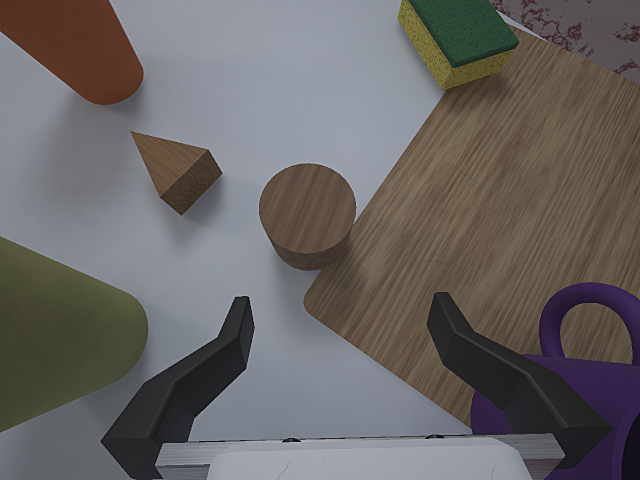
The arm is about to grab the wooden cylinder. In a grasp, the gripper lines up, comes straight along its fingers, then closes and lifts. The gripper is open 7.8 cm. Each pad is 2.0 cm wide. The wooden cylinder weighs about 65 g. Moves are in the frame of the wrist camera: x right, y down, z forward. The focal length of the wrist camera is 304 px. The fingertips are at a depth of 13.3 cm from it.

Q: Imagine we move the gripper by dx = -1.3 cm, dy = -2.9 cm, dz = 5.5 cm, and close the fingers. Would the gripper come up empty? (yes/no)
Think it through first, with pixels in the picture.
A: Open fingertips: (251, 245) and (377, 243)
Their height above the table: 2.3 cm
Way in: clear.
The fingers overlap it by 2.4 cm from their tips.
Width at the pads: 5.0 cm
Once gripped, the pads press on it about 25° from head-on.
Weight: about 65 g
Center of mass: (308, 221)
The pads can hold that.
Answer: no

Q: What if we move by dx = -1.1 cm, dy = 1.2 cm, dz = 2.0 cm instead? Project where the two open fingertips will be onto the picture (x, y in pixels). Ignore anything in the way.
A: (239, 327) and (394, 323)

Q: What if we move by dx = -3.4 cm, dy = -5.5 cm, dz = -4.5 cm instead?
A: (98, 159) and (368, 154)

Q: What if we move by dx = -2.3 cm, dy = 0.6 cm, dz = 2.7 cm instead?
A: (220, 311) and (368, 308)

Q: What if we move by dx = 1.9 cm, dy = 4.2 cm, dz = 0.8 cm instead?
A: (296, 399) and (464, 395)
